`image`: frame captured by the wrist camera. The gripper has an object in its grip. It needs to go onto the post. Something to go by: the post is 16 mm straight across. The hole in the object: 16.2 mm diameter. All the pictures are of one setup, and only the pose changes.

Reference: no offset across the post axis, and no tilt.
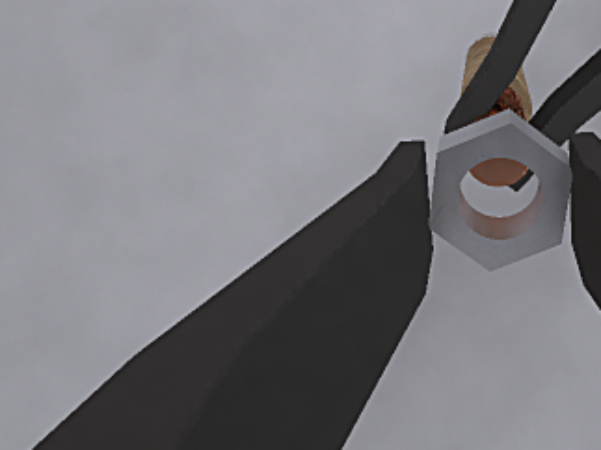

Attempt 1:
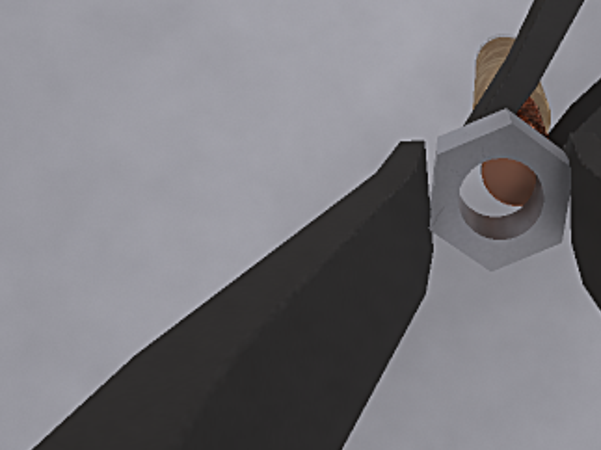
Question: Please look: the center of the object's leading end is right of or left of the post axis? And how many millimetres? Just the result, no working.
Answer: 5 mm left
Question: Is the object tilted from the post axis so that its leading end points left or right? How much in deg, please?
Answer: 3° left
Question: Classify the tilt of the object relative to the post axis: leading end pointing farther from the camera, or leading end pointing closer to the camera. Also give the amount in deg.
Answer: 1° closer
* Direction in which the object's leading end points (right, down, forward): [-0.10, -0.31, 0.94]
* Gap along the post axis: 3 mm

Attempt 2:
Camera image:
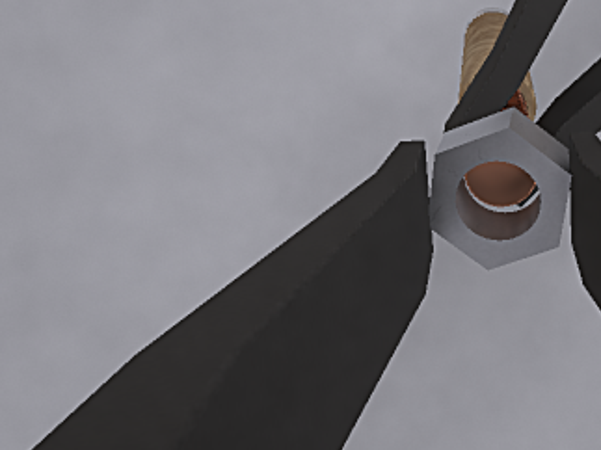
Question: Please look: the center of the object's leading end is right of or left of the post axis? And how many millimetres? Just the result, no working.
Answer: 0 mm
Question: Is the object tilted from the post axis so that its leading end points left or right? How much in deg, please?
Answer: 6° right
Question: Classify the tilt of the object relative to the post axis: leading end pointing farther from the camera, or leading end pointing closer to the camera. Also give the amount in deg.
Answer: 1° closer
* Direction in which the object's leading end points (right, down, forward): [0.05, -0.38, 0.92]
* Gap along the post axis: 5 mm

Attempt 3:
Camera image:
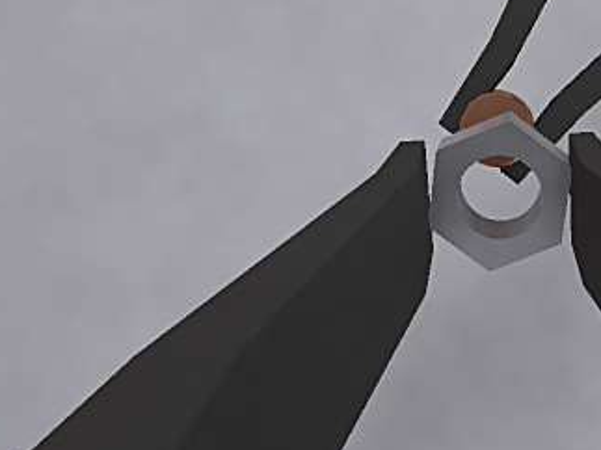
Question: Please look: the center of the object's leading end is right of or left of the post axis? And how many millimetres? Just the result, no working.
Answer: 1 mm right
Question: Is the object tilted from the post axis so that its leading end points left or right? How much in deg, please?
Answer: 1° right
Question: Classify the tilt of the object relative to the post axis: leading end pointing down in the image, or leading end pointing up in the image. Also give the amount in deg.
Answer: 9° up
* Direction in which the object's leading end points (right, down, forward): [-0.01, -0.24, 0.97]
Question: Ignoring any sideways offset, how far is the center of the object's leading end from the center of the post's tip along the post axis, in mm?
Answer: Can't tell exactly from nearly end-on: about 0 to 16 mm. A look from the side would settle it.

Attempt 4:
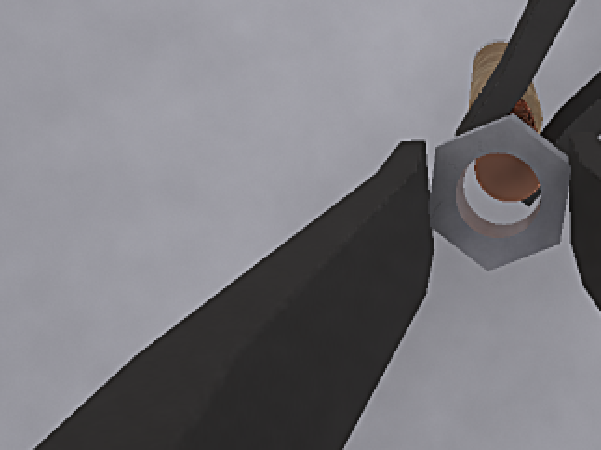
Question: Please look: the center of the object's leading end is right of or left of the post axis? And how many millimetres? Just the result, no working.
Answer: 2 mm left
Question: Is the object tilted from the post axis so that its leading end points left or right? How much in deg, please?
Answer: 4° right
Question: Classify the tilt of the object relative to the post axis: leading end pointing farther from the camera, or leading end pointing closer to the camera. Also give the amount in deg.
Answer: 9° farther
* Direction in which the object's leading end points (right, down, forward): [0.04, -0.16, 0.99]
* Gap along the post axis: 14 mm

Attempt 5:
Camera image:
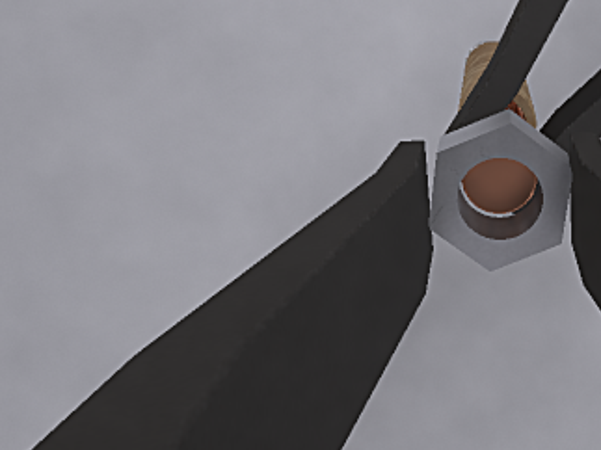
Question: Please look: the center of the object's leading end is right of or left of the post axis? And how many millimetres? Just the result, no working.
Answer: 0 mm
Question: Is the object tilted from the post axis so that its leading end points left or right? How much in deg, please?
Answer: 0°
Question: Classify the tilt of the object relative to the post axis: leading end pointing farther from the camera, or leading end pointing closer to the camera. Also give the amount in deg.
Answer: 0°
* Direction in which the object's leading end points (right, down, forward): [-0.04, -0.30, 0.95]
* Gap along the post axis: 0 mm

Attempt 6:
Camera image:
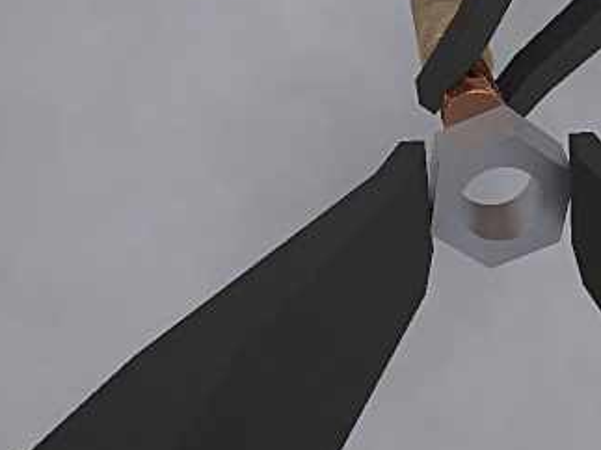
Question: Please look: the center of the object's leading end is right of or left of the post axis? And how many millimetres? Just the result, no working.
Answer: 0 mm
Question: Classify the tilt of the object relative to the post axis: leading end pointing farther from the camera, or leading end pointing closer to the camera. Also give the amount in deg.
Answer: 7° closer
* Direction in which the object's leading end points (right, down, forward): [-0.16, -0.51, 0.85]
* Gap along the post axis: 31 mm

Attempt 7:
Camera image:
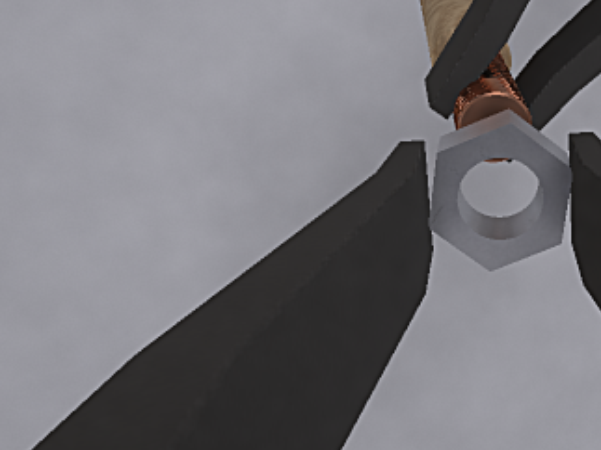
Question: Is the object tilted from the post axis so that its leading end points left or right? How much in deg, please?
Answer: 4° right
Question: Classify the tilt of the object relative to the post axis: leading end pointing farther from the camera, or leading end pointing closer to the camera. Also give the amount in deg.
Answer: 8° farther
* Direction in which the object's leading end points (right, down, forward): [-0.04, -0.30, 0.95]
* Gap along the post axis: 7 mm
